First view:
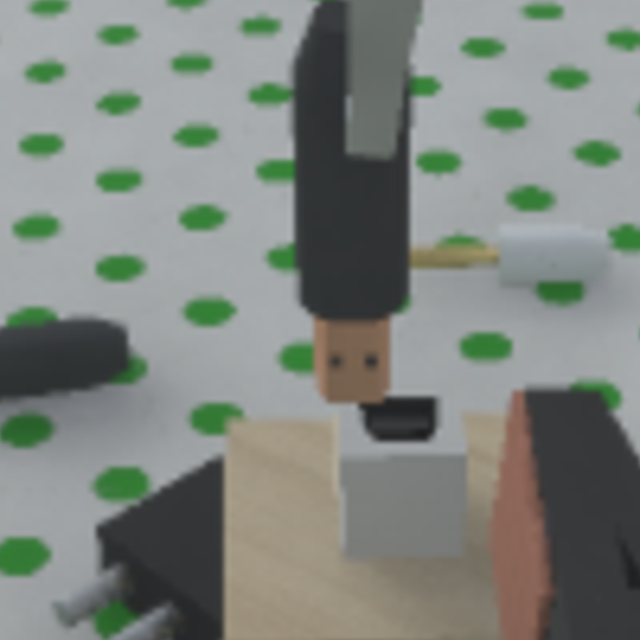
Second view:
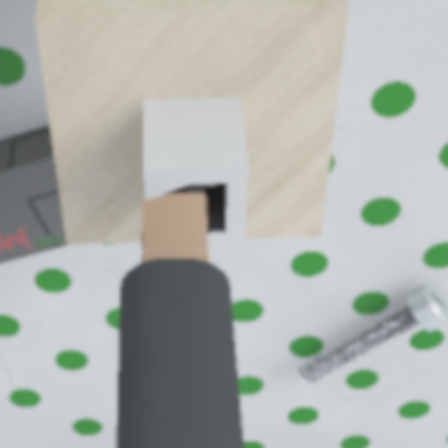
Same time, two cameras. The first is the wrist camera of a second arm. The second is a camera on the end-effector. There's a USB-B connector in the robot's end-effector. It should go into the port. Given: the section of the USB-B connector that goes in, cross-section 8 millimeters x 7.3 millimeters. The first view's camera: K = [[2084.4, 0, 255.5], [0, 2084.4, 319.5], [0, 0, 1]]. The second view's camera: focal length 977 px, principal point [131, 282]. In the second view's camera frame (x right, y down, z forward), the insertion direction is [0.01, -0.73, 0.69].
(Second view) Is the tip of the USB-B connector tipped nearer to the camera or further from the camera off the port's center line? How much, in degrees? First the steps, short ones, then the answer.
If it were straight, the USB-B connector would be seen about 43° from end-on
It's seen about 43° from end-on
Its back end leans 43 - 43 = 0°
Final answer: 0°
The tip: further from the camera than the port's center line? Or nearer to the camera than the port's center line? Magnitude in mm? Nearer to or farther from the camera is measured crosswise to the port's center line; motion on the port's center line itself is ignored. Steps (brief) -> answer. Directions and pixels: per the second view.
The second view: tip at [172, 217], port at [196, 209]
The first view: tip at [353, 385], port at [400, 418]
Let g be the gap along the axis, d the offset away from the second view's camera, and s the offset to the right in the second view
s ≈ -2.9 mm
In the second view it looks 0.8 mm out along the axis: 0.68 g + 0.74 d + 0.01 s = 0.8
In the first view it looks -5.0 mm across the axis (right is positive): 1.0 d - 0.09 s = -5.0
Solving: g = 6.9 mm, d = -5.3 mm
Final answer: nearer, 5.3 mm
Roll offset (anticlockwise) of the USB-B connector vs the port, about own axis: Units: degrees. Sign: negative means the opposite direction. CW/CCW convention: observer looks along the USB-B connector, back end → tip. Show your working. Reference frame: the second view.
Across its tip, its midline runs from [141, 217] to [203, 217]
Matched to the port, that would run from [142, 218] to [203, 216]
So it's rolled about 2° clockwise
Final answer: -2
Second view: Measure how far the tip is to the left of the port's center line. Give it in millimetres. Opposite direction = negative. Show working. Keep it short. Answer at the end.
Tip at [172, 217], port at [196, 209]
Gap along the axis ≈ 7.0 mm
Pushed straight in, it lands at [171, 179]
Its miss has a component of 23.3 px to the left
Scale that way ≈ 7.95 px/mm
Offset = 23.3 / 7.95 = 2.9 mm
Final answer: 2.9
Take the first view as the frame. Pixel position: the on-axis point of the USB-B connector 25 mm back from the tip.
[352, 182]
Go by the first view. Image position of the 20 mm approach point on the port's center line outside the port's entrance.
[401, 265]
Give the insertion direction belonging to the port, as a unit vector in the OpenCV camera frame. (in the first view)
[0.03, 0.82, 0.57]
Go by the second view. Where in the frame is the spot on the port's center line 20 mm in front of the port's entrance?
[202, 328]
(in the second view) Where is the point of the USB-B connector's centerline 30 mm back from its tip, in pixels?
[178, 426]
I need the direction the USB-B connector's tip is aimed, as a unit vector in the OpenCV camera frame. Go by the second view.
[0.01, -0.73, 0.69]
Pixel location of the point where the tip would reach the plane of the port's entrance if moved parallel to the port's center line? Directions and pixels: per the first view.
[353, 437]
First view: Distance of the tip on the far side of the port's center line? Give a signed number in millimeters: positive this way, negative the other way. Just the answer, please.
-3.3
